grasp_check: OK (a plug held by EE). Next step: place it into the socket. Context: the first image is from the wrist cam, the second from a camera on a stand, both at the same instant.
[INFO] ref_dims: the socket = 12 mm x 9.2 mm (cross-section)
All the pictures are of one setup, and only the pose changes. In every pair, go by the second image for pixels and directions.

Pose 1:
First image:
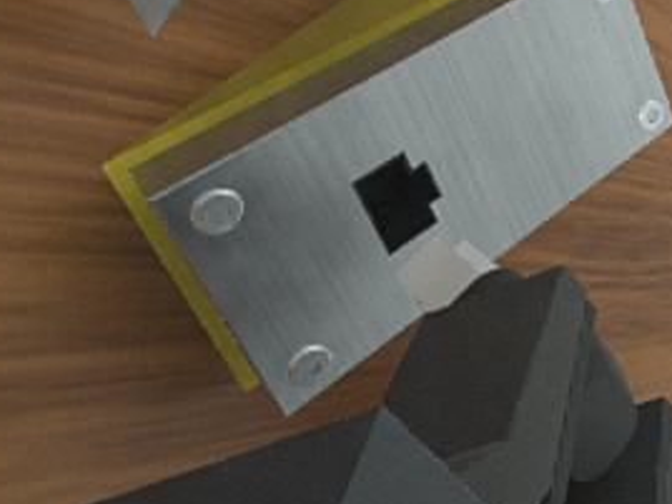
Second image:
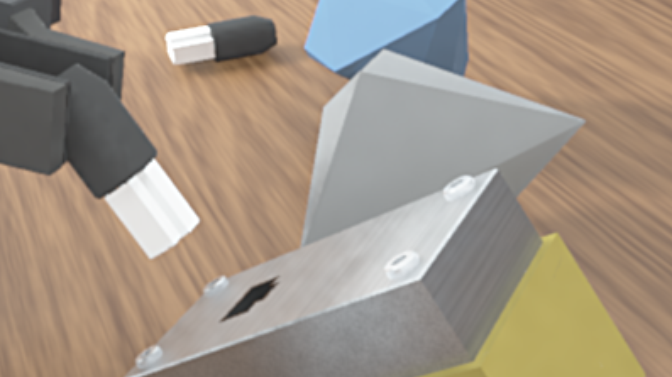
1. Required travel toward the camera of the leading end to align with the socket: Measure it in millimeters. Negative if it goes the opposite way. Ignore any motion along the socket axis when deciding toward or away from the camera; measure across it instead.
-1
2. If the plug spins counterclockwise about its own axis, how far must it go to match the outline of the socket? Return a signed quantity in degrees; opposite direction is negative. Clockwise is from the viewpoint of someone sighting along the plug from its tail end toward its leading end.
-11
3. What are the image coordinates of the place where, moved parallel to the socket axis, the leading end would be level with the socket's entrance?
(227, 315)
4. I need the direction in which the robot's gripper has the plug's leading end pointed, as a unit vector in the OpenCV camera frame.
[0.59, 0.80, 0.13]

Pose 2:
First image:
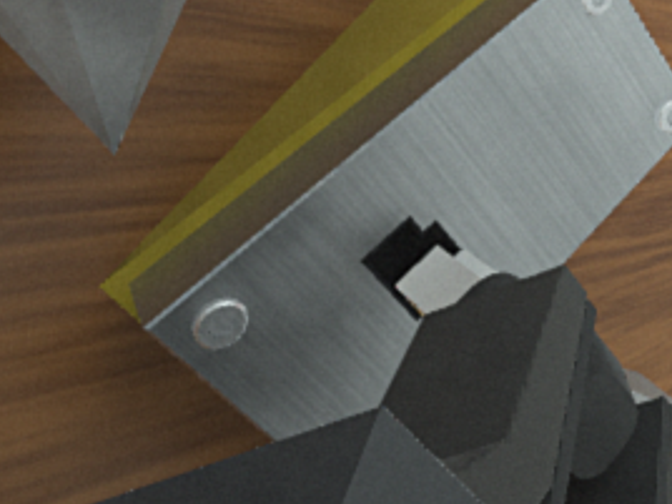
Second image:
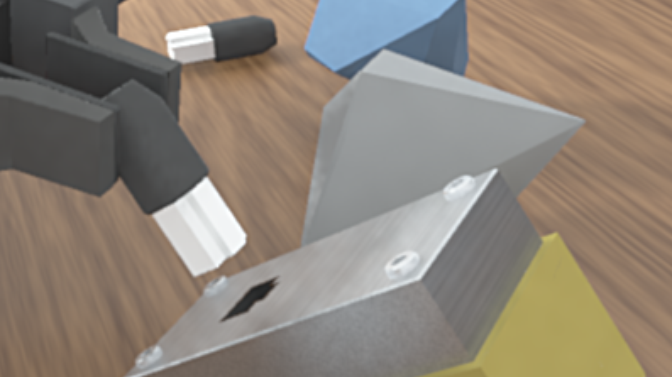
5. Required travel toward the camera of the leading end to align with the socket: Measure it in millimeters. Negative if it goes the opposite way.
0
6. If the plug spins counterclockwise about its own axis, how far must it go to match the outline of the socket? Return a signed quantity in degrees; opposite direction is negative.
0
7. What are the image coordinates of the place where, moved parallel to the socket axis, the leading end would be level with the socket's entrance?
(249, 299)
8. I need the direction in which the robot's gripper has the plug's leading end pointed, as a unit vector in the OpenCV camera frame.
[0.55, 0.82, 0.14]
